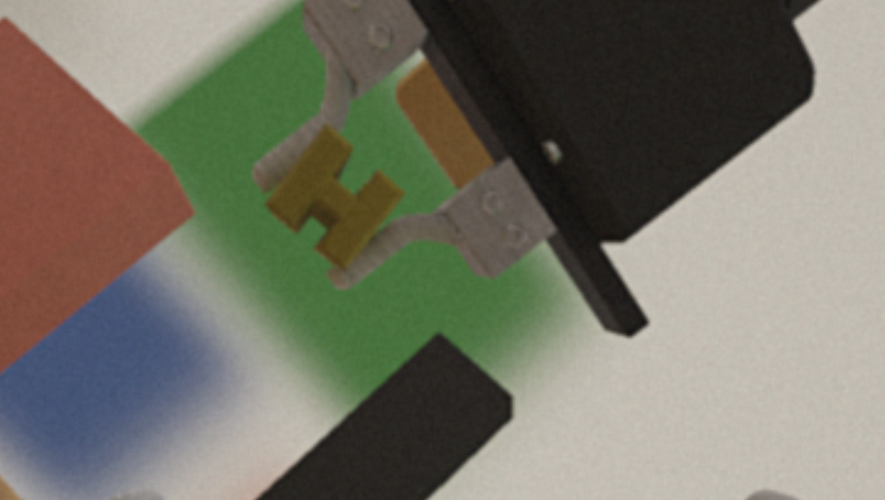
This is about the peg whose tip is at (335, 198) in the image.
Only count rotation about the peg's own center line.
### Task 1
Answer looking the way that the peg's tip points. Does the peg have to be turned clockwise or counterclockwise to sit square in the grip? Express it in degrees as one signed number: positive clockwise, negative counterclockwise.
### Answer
-14
